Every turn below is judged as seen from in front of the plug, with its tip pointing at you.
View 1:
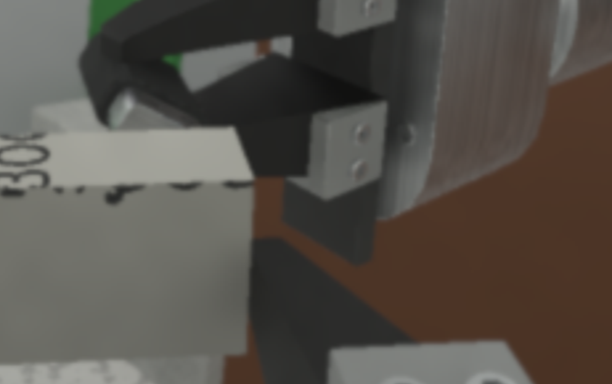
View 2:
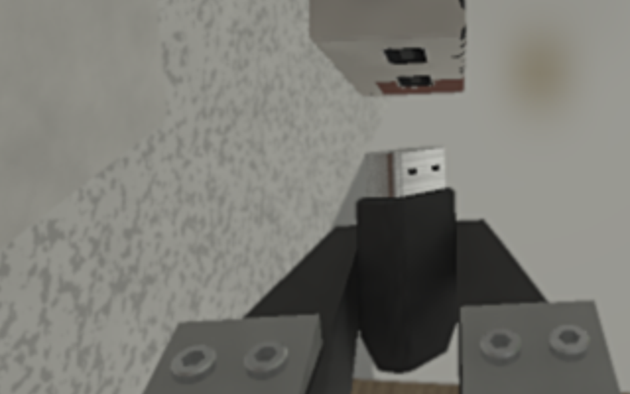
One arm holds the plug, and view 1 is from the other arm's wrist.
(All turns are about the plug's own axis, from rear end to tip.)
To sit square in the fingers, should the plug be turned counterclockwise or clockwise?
counterclockwise
